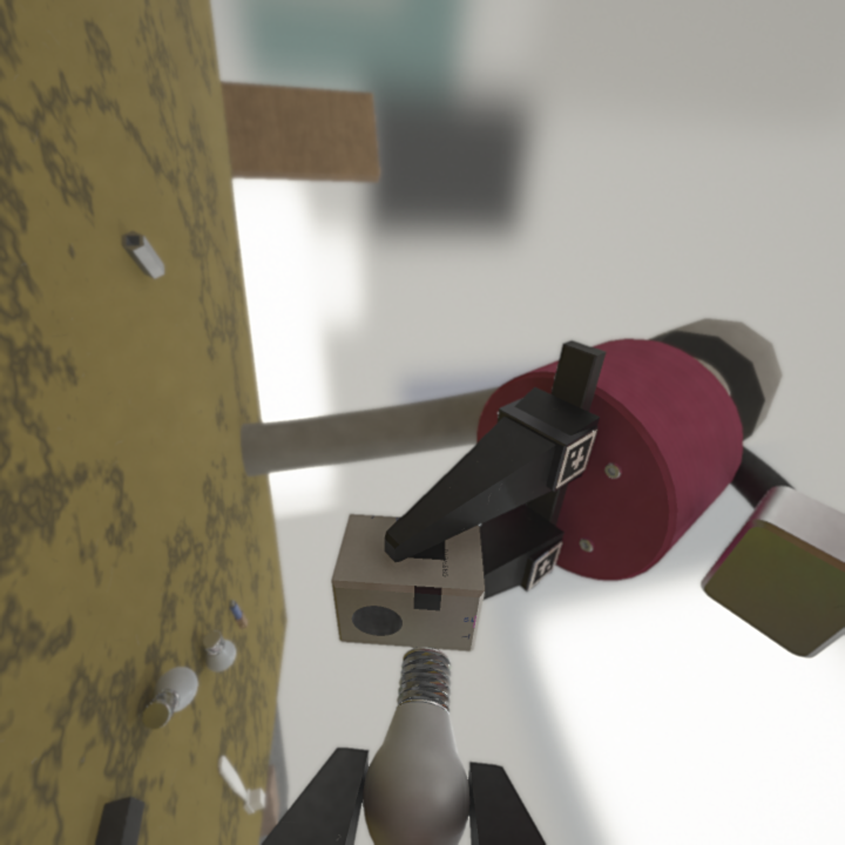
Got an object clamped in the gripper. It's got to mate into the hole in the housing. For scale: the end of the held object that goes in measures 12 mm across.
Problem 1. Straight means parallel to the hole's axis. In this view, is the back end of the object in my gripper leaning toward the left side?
Yes
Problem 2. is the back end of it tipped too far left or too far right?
left
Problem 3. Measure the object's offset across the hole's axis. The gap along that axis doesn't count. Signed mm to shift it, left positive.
13.0 mm
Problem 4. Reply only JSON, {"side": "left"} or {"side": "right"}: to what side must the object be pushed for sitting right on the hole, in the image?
{"side": "left"}
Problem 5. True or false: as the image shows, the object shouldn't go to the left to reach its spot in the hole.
False
